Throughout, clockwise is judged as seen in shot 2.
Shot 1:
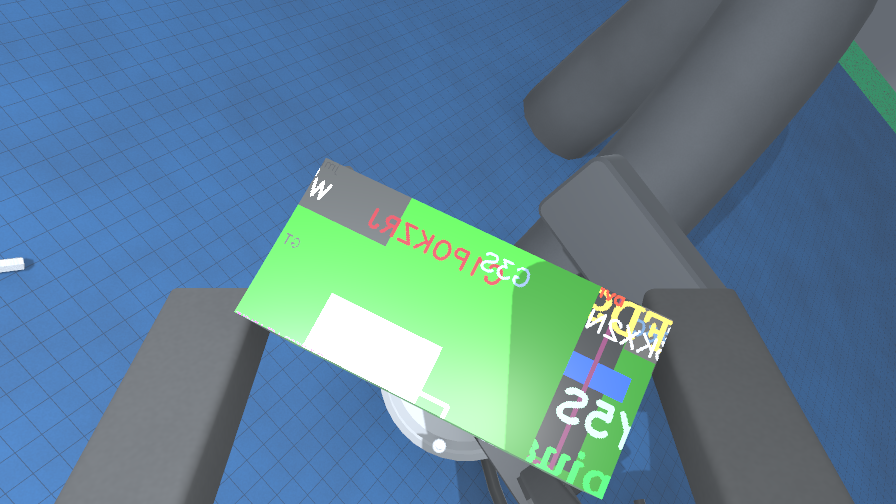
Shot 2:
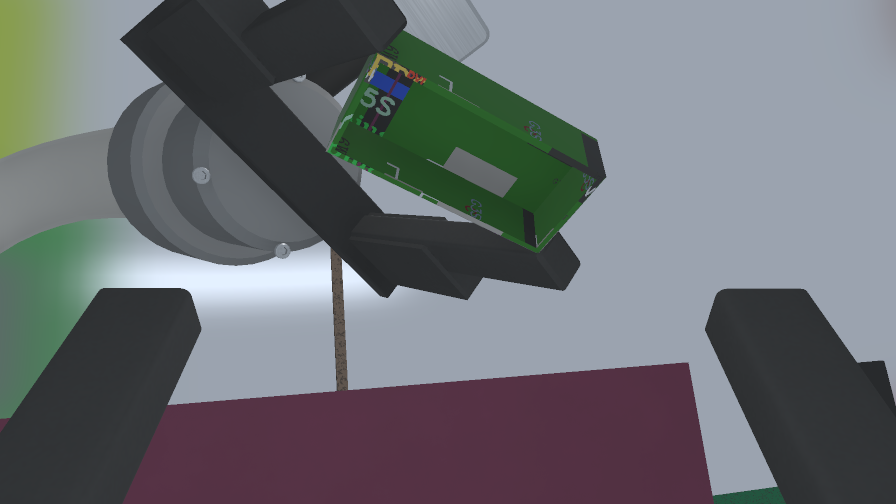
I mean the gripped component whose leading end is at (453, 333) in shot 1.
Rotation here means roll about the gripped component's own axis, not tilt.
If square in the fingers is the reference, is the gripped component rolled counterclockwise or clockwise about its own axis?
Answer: Counterclockwise
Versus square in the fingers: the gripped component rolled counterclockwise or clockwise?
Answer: Counterclockwise
